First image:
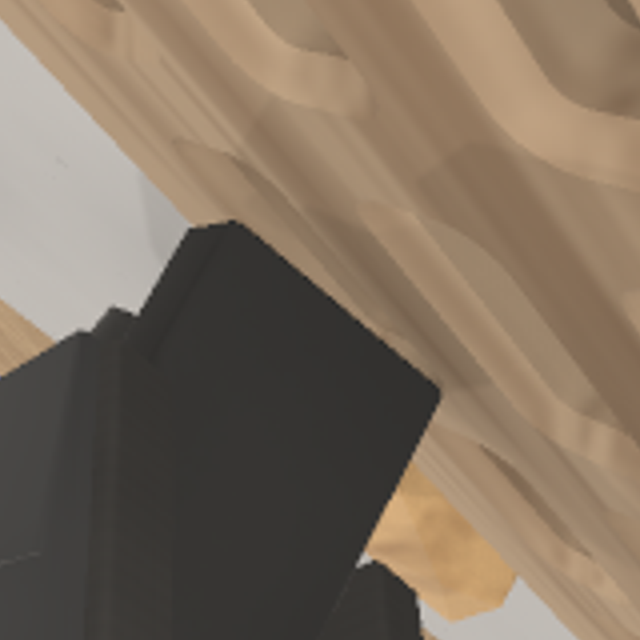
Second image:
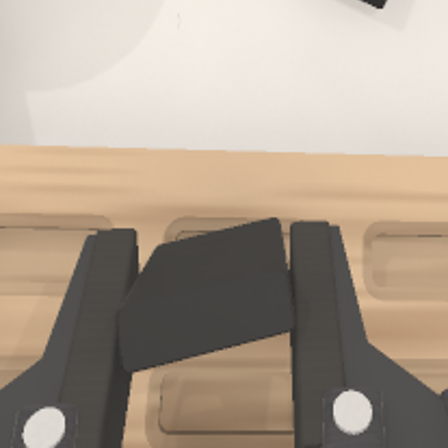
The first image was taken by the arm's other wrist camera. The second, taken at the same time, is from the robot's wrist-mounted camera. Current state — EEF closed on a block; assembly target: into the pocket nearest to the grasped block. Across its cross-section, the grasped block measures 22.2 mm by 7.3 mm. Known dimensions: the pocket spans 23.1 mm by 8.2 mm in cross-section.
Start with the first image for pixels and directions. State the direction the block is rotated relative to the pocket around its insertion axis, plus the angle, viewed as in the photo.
counterclockwise, 13°
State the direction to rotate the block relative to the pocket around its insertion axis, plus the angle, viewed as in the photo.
clockwise, 13°
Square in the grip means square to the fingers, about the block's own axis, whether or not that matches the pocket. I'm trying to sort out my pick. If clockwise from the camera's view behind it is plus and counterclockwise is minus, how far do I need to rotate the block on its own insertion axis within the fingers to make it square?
10°
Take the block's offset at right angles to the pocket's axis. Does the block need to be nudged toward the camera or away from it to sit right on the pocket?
Toward it
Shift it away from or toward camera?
Toward
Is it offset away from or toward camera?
Away
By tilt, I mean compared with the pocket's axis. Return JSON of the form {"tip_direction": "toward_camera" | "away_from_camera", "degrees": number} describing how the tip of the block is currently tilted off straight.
{"tip_direction": "away_from_camera", "degrees": 9}
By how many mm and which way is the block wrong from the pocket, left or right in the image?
2.3 mm right
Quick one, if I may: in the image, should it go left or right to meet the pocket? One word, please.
left
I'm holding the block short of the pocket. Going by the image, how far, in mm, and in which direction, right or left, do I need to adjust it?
2.3 mm, left
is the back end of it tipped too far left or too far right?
right
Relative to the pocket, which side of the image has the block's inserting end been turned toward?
Left
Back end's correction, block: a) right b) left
b
